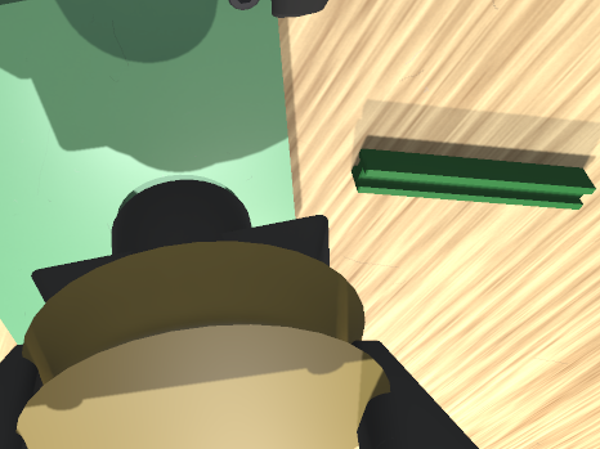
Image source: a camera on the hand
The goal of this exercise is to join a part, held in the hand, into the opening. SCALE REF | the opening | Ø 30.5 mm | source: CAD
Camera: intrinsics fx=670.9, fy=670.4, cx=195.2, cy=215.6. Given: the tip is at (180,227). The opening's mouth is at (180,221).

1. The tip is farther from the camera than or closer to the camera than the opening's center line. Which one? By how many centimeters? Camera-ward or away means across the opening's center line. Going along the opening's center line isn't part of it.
closer, 1.81 cm

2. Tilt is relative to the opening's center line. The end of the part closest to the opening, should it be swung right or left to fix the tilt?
It should be swung right.

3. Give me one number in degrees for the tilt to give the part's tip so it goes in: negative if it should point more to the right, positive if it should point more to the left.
-3°

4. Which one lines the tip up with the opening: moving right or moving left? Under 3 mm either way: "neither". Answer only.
neither

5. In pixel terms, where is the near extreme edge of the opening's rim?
(178,174)

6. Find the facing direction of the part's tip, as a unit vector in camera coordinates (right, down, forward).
[-0.11, -0.72, 0.68]

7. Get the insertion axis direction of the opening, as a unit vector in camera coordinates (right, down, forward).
[-0.05, -0.73, 0.68]

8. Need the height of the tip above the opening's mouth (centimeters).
1.84 cm

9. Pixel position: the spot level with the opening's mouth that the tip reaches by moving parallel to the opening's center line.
(177,165)

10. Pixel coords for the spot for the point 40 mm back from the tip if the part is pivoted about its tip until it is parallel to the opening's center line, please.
(190,412)
